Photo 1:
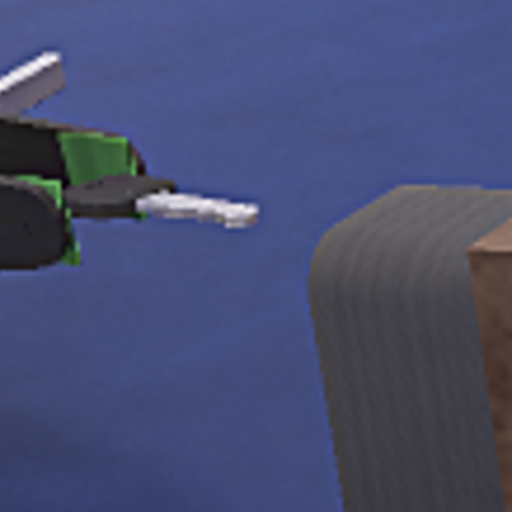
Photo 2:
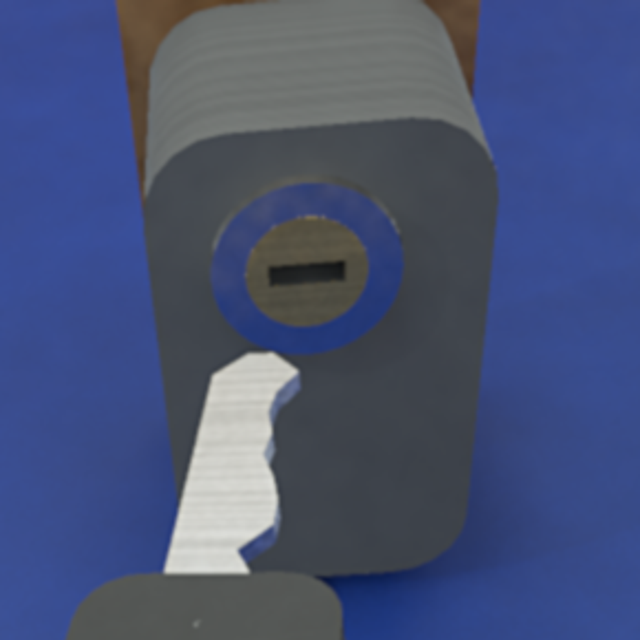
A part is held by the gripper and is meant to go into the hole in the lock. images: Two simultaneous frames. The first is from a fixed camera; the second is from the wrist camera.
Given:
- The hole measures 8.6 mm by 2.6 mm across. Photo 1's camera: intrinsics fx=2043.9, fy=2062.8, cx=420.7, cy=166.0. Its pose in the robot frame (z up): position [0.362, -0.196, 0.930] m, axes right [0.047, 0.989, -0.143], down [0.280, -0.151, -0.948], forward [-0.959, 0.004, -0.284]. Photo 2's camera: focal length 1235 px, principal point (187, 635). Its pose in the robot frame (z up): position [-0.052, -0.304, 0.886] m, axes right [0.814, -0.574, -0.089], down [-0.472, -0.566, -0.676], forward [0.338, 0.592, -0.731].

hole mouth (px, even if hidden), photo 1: (375, 290)
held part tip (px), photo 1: (251, 219)
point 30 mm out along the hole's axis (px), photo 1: (240, 278)
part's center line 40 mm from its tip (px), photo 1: (111, 195)
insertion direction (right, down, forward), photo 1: [0.83, 0.04, -0.55]
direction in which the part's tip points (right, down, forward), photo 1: [0.74, 0.10, -0.66]
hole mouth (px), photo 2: (306, 273)
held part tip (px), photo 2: (261, 362)
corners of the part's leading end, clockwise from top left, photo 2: (247, 354), (273, 353), (275, 370), (250, 372)
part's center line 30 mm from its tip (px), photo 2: (214, 593)
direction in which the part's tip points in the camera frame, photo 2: [0.16, -0.73, 0.67]
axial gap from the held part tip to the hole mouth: 29.9 mm
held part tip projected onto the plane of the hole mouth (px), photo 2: (250, 201)
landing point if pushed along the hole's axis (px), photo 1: (386, 228)
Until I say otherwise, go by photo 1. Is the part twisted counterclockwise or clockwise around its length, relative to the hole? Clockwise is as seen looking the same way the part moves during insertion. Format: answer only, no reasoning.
counterclockwise
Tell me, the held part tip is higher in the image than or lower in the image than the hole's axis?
higher
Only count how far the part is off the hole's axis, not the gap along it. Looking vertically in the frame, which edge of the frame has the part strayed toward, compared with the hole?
The top edge
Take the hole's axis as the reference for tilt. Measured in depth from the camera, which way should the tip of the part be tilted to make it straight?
Away from the camera
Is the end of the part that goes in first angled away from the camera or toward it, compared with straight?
toward
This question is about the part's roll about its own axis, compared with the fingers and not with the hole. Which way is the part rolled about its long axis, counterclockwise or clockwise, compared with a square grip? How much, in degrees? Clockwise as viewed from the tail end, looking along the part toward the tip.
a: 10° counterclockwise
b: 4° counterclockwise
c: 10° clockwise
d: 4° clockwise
a
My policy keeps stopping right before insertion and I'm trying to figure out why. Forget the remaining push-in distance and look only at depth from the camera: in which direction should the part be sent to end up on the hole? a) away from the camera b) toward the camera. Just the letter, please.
b
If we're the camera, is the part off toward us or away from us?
away from us
